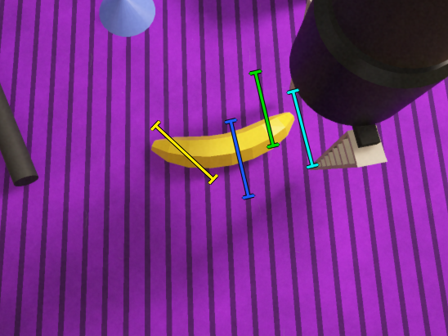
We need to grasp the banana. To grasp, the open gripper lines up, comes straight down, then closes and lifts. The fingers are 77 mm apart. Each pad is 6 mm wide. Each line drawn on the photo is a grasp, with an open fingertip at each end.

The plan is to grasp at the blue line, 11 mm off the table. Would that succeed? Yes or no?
Yes
